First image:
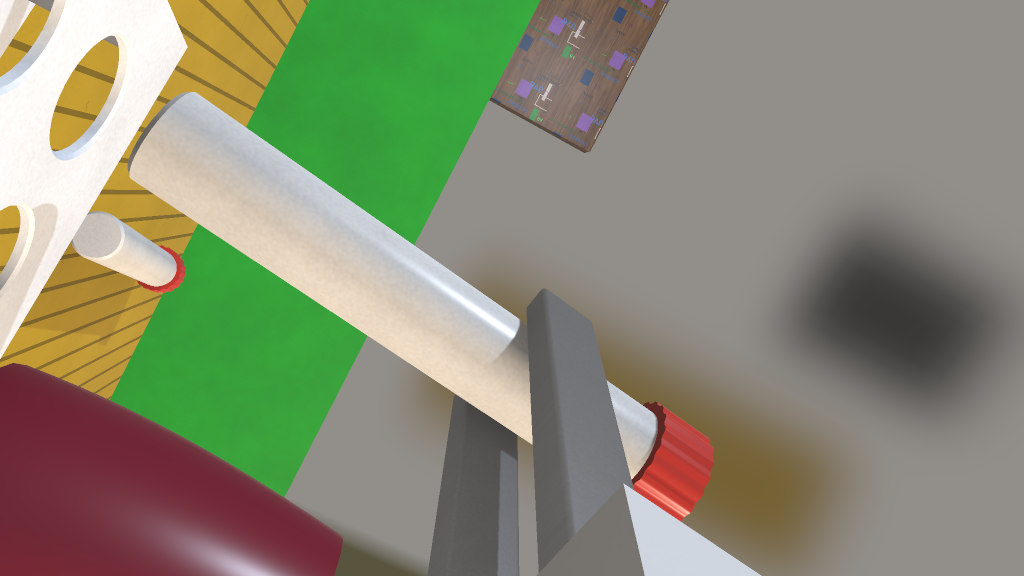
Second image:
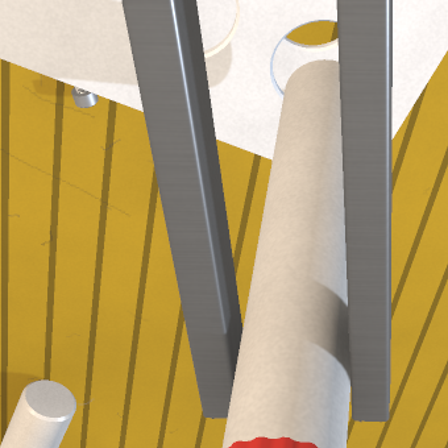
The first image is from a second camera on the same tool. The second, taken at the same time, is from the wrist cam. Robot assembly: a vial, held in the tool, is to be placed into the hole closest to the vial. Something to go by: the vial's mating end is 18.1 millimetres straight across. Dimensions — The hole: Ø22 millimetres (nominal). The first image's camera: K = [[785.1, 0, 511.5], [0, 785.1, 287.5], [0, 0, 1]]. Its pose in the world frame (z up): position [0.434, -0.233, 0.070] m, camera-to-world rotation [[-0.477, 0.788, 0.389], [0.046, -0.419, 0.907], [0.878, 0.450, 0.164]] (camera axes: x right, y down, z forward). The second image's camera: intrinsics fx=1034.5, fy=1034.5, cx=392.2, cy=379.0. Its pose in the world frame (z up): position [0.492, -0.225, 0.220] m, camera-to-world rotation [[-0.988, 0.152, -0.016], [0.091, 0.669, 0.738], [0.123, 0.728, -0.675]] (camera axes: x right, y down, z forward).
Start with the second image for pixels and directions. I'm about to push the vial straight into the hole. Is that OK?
No. Tilt the vial's tail end 8° right, pivoting on its tip. Then slide it straight in.
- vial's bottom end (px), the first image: (159, 132)
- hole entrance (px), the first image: (93, 98)
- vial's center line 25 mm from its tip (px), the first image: (286, 219)
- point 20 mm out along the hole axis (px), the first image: (206, 155)
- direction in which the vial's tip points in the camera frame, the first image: [-0.80, -0.57, -0.21]
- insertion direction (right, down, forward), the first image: [-0.88, -0.45, -0.16]
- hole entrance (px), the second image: (323, 69)
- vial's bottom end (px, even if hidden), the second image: (327, 96)
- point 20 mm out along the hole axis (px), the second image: (330, 120)
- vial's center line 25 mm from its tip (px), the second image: (319, 166)
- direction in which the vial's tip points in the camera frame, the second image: [0.02, -0.73, 0.68]
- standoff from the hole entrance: 11.8 mm
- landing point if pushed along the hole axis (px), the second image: (323, 66)
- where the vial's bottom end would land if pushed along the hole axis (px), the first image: (91, 98)
